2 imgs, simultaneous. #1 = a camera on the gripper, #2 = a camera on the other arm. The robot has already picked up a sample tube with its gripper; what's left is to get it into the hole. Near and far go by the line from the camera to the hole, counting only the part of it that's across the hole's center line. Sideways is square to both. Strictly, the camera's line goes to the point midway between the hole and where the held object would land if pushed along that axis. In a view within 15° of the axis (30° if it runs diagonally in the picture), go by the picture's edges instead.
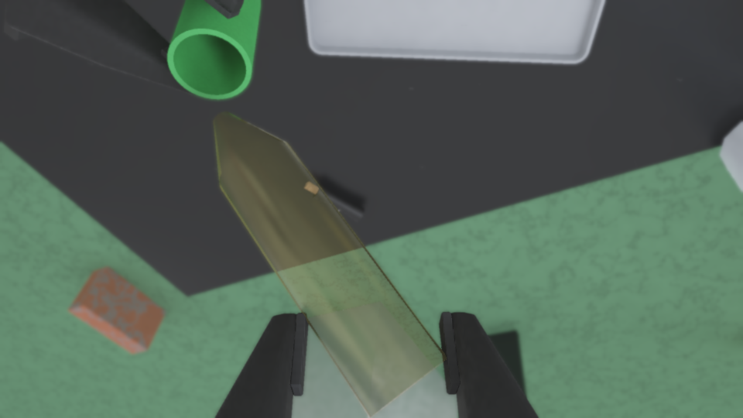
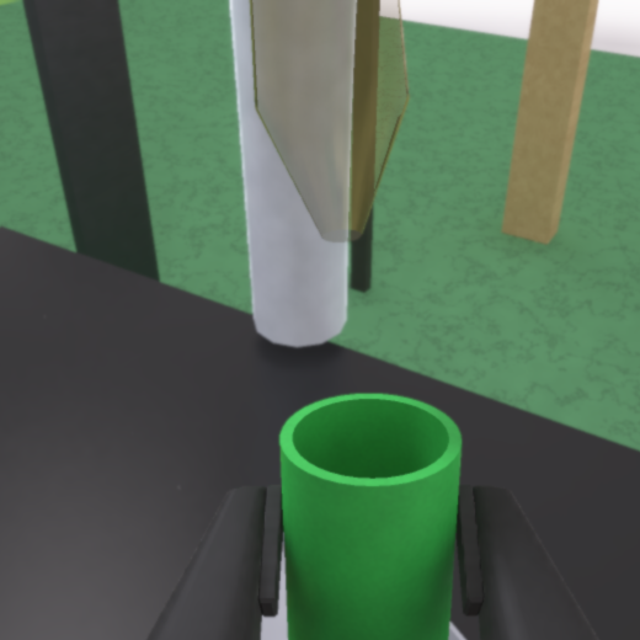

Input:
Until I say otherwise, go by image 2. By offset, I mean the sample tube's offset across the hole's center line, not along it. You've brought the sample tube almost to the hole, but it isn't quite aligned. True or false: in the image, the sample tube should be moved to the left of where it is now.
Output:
False
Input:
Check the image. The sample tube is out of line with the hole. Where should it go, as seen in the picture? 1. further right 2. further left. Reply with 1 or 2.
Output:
1
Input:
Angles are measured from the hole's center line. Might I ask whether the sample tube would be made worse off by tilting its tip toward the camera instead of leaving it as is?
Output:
Yes
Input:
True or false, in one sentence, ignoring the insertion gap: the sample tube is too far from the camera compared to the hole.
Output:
True, it is too far from the camera.
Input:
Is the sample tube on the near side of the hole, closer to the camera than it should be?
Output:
No
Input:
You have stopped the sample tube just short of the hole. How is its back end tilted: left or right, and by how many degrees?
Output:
Left, 4.4°
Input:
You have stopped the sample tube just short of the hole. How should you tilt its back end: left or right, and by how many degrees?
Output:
Right, 4.4°
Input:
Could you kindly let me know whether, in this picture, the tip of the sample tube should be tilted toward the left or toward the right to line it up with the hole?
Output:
The tip should be tilted toward the left.
